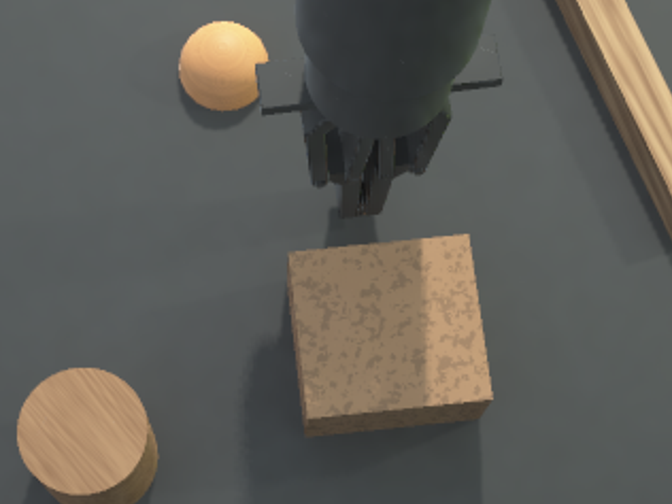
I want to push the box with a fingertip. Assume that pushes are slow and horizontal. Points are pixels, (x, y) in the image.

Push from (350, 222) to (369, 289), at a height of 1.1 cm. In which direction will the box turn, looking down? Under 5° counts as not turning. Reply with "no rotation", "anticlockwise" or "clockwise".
no rotation
